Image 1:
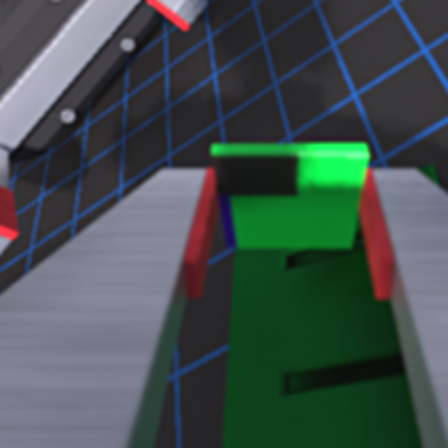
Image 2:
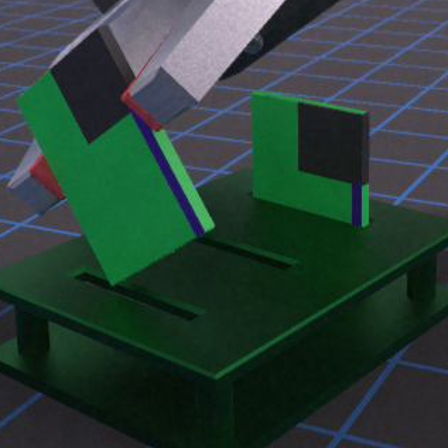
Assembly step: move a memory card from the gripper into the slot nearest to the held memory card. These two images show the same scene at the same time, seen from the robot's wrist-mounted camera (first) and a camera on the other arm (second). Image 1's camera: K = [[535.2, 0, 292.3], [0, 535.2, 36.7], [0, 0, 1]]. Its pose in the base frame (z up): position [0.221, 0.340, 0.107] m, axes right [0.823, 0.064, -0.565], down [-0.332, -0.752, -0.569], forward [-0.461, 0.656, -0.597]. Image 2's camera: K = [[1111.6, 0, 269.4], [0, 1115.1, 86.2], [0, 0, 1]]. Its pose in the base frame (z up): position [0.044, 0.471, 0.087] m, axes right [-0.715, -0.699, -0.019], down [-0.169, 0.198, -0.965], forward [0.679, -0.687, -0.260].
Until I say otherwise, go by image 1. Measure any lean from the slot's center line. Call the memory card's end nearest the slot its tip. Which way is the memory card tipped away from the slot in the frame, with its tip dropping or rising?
dropping

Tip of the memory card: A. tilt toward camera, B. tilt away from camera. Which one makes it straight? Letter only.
A

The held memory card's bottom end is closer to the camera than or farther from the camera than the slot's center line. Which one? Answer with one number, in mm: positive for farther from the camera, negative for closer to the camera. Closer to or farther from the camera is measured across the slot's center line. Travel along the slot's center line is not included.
4.6

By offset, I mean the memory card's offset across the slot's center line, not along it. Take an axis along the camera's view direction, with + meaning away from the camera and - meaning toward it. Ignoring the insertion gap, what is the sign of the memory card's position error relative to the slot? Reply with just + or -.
+

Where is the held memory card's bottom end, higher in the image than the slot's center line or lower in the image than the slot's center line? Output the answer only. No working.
lower

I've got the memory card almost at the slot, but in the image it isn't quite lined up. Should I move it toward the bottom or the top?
top

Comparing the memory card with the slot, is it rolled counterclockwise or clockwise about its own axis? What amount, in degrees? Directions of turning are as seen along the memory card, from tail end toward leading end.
0 degrees
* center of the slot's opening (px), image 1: (334, 246)
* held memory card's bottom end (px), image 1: (289, 243)
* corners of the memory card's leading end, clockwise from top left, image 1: (228, 237), (350, 238), (351, 248), (227, 248)
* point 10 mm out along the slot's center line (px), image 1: (306, 228)
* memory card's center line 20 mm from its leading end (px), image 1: (289, 189)
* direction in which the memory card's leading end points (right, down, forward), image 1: [-0.01, 0.72, 0.70]
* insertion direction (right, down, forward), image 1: [0.56, 0.57, 0.60]
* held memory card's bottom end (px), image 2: (161, 258)
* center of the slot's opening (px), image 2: (133, 292)
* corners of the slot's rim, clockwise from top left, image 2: (70, 274), (84, 268), (201, 311), (188, 318)
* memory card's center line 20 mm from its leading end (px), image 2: (97, 135)
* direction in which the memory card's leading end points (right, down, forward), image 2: [0.48, 0.87, -0.11]
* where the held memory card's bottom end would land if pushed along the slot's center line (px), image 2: (163, 302)
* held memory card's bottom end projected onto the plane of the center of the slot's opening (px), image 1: (308, 254)

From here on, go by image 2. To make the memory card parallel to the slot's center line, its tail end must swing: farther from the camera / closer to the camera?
closer
